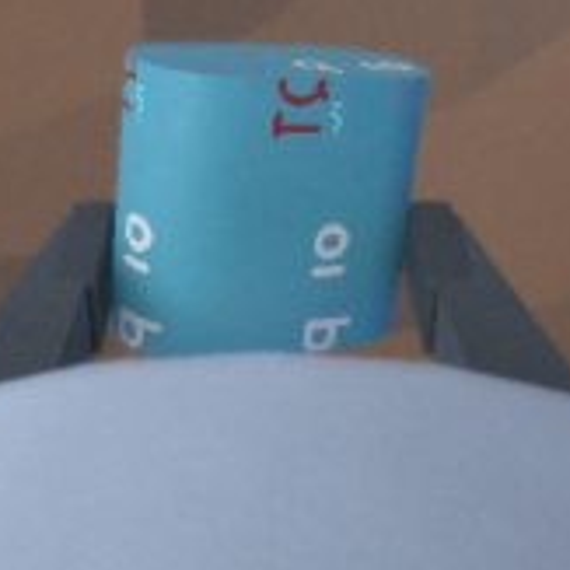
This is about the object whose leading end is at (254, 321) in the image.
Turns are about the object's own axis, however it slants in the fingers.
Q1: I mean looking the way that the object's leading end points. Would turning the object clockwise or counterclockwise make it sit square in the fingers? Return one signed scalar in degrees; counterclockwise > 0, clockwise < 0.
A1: -28.1
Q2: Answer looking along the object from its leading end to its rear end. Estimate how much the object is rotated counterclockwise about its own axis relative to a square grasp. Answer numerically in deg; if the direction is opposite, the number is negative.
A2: -28.1
